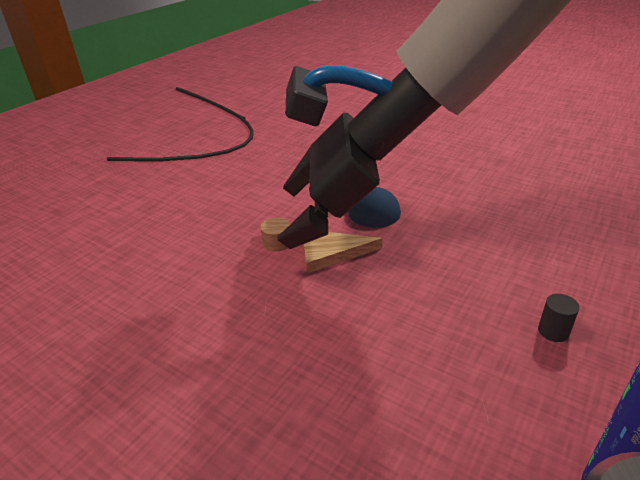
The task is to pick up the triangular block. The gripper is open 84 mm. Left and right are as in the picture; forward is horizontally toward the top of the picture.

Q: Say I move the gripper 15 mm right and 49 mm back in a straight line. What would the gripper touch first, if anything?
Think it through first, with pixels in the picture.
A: Path of the gripper's tip: [286, 215] to [300, 245]
Height above the table: 39 mm to 39 mm
Nothing is in the way.
Answer: Nothing
